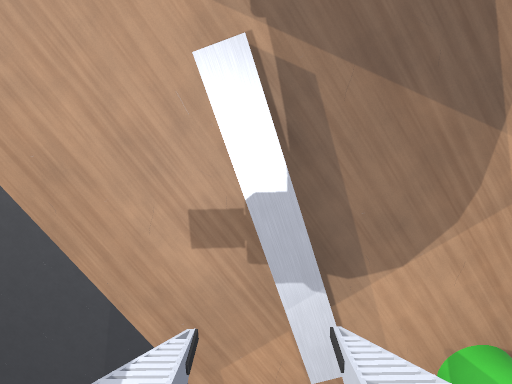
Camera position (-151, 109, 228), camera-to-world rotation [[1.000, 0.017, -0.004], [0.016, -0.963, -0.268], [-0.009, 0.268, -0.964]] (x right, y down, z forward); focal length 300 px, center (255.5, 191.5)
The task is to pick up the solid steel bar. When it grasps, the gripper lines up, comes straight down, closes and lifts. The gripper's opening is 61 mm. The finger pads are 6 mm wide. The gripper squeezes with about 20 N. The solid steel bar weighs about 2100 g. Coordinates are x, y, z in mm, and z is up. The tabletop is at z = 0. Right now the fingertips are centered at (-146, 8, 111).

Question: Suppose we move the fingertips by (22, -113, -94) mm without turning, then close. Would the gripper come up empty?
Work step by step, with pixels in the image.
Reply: Open fingertips: (248, 365) and (319, 364)
Their height above the table: 17 mm
Way in: a finger hits the solid steel bar at (323, 373).
Answer: Yes.
